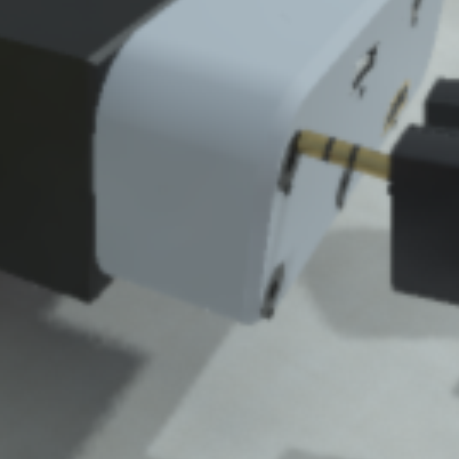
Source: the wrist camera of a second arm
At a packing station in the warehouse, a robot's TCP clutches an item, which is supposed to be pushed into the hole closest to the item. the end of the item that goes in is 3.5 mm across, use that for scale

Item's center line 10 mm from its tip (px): (367, 161)
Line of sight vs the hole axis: 76 deg
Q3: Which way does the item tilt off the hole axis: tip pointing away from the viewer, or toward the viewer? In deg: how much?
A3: Can't tell exactly from this view: somewhere between 28 deg toward and 5 deg away. A closer look or another angle would help.
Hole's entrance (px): (291, 160)
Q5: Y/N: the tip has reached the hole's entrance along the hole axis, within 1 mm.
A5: Yes
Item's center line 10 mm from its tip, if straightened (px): (366, 162)
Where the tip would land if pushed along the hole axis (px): (297, 139)
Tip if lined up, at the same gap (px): (292, 161)
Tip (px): (298, 140)
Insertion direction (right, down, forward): [-0.91, -0.34, 0.26]
